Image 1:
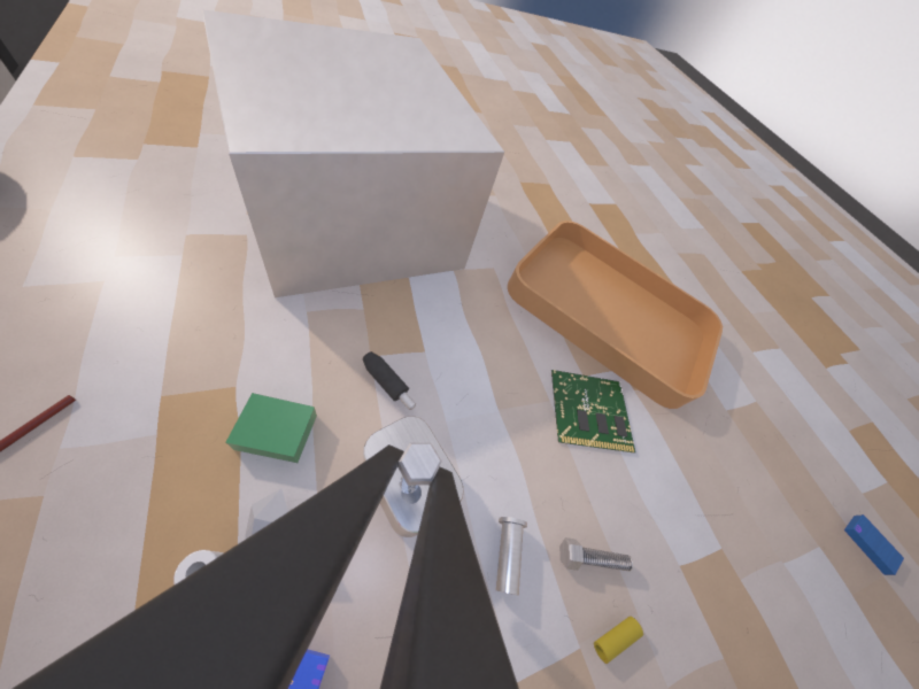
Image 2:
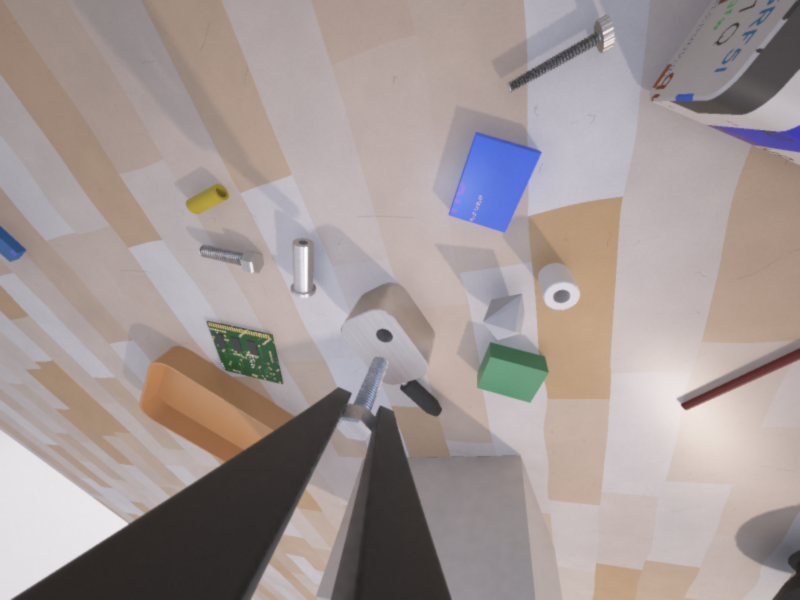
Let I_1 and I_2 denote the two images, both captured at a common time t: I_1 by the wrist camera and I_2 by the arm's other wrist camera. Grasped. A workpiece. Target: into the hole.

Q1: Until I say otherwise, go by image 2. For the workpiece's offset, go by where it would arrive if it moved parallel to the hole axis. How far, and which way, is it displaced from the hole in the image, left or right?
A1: 3.4 mm right
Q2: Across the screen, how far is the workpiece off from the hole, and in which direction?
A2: 3.4 mm to the right
